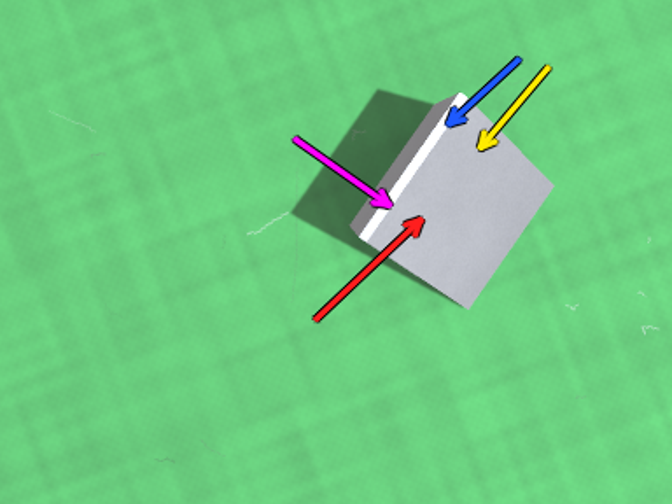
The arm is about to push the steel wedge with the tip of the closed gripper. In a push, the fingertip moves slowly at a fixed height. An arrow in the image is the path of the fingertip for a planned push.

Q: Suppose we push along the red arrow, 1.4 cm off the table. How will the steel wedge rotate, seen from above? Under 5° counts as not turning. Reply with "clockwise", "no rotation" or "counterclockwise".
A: no rotation
